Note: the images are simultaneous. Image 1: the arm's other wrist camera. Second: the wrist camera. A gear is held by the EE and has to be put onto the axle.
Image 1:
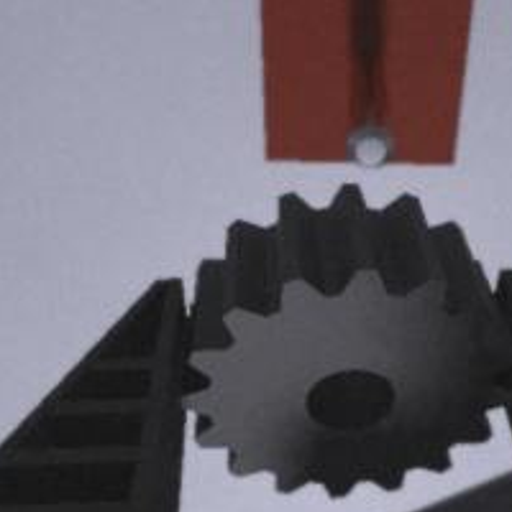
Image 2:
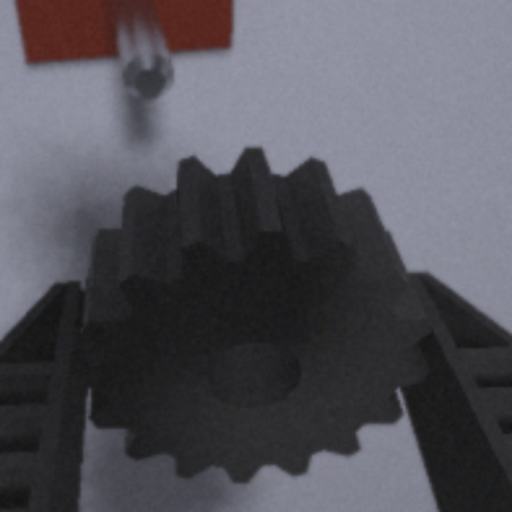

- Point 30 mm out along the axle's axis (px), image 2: (172, 176)
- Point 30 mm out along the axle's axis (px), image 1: (373, 217)

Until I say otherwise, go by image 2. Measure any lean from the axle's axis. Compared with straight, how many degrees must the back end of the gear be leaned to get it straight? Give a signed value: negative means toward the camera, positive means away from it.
+7.7°

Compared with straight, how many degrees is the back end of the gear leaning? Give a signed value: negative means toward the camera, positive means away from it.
-7.7°
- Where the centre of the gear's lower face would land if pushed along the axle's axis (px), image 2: (179, 75)
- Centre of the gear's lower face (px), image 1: (337, 308)
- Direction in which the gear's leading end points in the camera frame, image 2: [-0.06, -0.63, 0.77]
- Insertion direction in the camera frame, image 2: [-0.17, -0.70, 0.69]
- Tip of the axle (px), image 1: (370, 151)
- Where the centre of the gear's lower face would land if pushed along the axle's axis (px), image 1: (344, 155)

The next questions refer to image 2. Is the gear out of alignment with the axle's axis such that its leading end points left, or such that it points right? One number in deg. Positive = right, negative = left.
5.3

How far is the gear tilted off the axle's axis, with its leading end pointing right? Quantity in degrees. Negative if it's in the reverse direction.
5.3

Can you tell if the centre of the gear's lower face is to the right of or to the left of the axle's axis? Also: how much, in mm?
Right, 5.7 mm

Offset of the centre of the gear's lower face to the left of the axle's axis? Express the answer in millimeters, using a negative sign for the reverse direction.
-5.7
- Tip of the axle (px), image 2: (150, 82)
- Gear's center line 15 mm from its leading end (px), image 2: (251, 360)
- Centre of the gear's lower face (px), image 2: (240, 283)
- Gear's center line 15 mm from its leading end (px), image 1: (348, 384)
